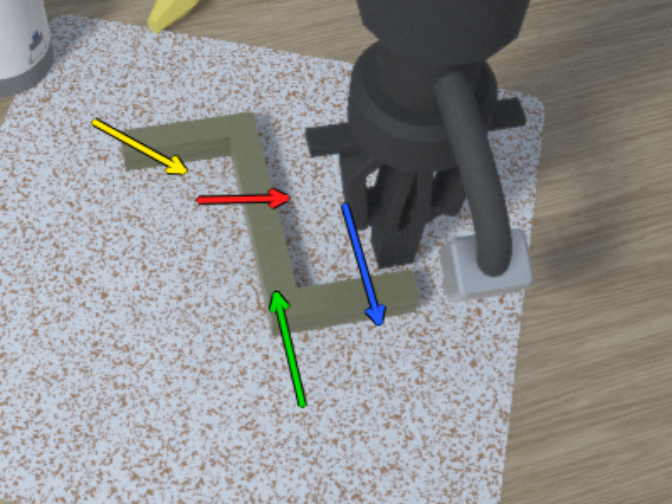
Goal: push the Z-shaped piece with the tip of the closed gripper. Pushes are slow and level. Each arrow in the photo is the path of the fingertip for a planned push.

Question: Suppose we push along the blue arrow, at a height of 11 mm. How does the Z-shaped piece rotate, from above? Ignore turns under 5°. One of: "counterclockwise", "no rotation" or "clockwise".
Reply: clockwise

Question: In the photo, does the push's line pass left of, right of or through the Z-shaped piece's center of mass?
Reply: Right of it
